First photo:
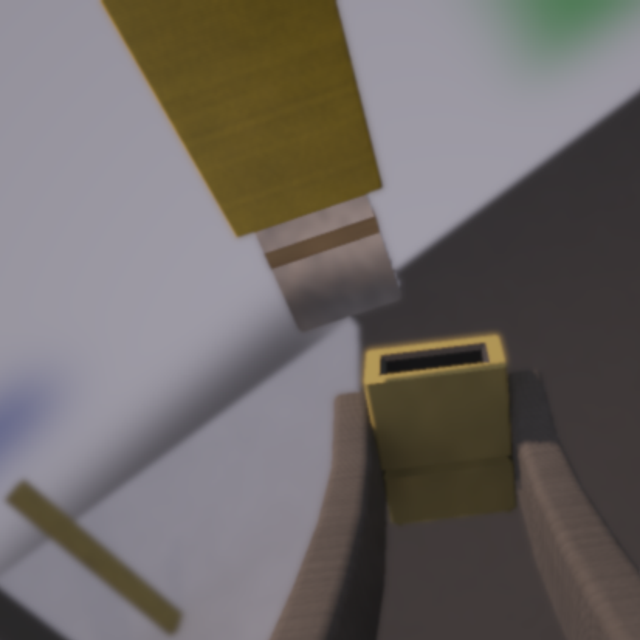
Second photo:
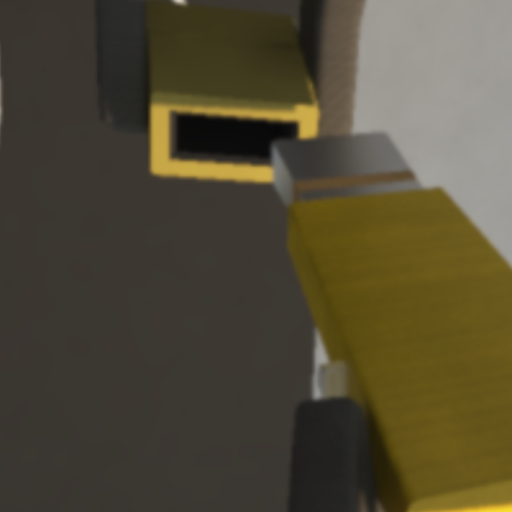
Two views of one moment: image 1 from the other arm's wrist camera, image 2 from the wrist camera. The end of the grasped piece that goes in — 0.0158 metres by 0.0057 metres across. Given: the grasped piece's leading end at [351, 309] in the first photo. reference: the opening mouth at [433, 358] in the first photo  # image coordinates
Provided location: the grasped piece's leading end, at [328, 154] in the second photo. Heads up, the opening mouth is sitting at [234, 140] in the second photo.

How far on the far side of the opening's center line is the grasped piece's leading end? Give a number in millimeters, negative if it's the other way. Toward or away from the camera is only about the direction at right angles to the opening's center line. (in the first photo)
-5.2
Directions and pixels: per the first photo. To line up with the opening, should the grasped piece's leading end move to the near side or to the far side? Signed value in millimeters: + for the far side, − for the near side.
+5.2
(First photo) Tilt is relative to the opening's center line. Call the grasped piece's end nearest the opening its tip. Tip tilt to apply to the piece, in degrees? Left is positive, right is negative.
+10.5°
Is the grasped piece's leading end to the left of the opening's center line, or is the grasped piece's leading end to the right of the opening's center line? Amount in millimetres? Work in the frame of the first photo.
Left, 11.3 mm
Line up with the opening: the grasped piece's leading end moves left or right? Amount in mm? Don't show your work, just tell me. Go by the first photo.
Right, 11.3 mm
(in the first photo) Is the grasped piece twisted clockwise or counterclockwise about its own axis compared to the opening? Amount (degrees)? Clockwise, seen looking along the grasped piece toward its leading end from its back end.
Counterclockwise, 4.1°
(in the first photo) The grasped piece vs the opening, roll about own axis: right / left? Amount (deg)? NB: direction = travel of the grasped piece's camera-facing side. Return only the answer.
Right, 4.1°
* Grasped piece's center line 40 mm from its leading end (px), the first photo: [228, 3]
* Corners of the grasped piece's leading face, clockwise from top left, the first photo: [303, 319], [398, 287], [401, 300], [302, 333]
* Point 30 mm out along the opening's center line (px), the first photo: [407, 165]
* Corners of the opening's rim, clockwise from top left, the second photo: [175, 116], [293, 126], [290, 163], [175, 155]
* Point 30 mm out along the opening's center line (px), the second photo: [256, 264]
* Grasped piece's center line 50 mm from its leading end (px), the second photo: [470, 390]
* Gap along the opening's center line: 12.3 mm
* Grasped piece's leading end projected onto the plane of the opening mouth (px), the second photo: [316, 108]
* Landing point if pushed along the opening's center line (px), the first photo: [365, 383]
